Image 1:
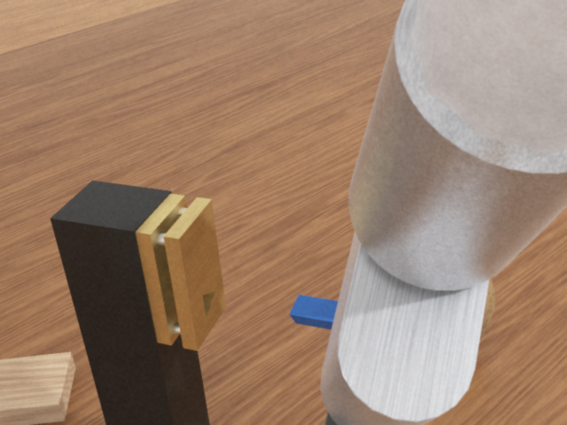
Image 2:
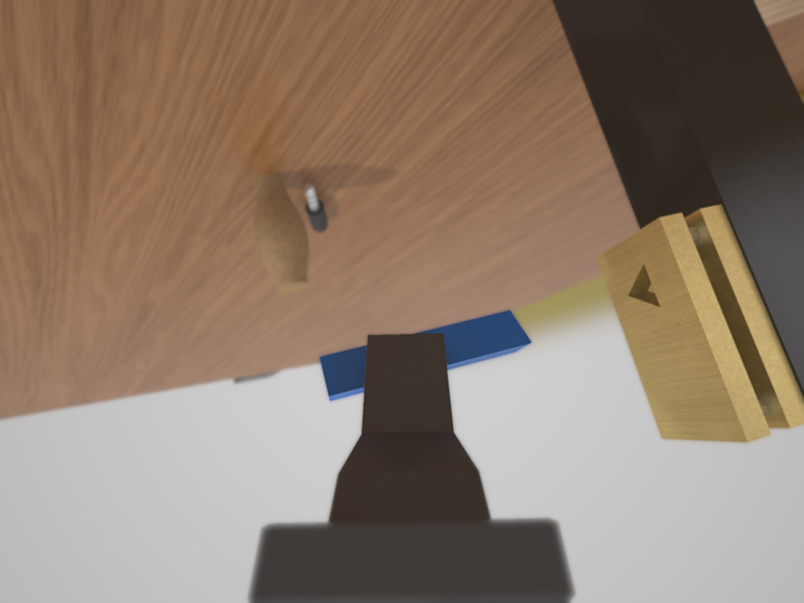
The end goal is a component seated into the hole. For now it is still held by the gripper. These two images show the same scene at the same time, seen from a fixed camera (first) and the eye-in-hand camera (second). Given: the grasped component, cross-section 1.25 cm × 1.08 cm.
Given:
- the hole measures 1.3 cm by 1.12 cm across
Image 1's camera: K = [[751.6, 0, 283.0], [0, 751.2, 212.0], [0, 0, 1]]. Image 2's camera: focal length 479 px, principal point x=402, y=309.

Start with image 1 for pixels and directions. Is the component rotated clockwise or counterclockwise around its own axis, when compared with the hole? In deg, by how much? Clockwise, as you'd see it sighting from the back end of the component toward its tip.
33° counterclockwise
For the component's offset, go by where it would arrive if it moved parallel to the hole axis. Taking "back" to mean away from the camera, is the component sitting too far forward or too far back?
too far forward
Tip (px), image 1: x=294, y=310
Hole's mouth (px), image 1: x=208, y=301
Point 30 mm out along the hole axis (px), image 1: x=272, y=313
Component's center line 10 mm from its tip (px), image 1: x=317, y=314
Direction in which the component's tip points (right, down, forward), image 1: [-0.94, -0.12, 0.31]
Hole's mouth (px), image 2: x=643, y=288
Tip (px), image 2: x=519, y=334
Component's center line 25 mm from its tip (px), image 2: x=430, y=357
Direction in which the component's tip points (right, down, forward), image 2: [0.96, -0.22, 0.19]
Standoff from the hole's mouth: 40.1 mm
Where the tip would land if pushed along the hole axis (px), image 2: x=649, y=302
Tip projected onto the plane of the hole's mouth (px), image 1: x=206, y=294
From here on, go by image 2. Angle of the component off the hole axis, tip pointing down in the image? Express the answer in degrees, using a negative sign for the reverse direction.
0
